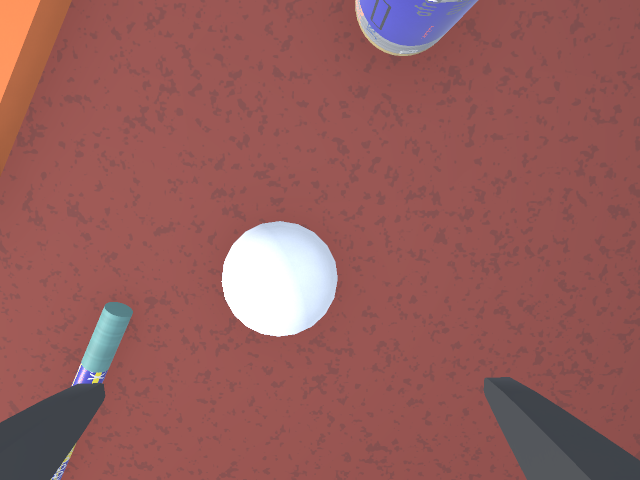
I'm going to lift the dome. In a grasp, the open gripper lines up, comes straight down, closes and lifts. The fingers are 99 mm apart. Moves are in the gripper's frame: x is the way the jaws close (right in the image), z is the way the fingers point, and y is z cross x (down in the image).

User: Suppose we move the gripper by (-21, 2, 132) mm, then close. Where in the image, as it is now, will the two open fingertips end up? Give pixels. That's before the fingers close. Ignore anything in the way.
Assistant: (188, 267) and (361, 264)

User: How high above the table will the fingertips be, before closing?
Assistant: 12 mm

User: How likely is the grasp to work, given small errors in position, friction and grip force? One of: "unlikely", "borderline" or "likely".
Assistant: borderline

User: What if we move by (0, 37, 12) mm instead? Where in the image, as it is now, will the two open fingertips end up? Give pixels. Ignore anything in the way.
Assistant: (139, 476) and (462, 472)

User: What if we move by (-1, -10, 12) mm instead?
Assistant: (119, 335) and (466, 329)

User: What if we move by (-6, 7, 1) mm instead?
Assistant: (85, 411) and (457, 406)

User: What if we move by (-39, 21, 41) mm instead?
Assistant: (65, 380) and (331, 376)

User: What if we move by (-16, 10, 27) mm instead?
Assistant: (101, 374) and (402, 370)

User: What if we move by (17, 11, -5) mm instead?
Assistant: (166, 439) and (557, 434)

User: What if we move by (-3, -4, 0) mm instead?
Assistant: (92, 374) and (474, 368)
